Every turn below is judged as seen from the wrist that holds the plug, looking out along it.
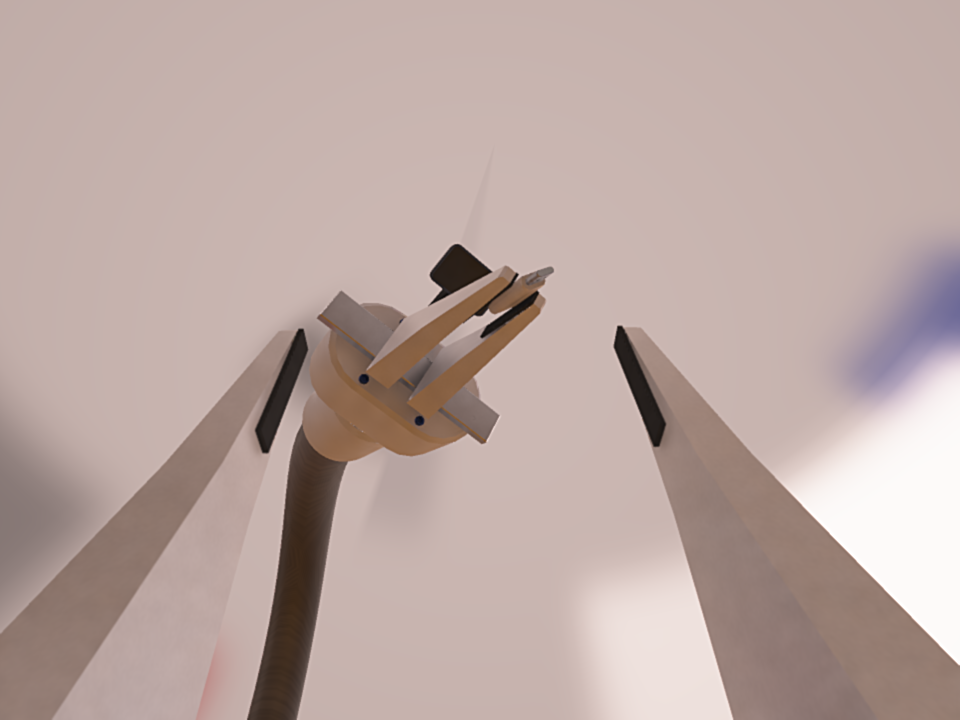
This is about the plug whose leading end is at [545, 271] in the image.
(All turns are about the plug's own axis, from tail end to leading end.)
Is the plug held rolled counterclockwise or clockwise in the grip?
Counterclockwise
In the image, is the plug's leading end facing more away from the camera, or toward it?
Toward
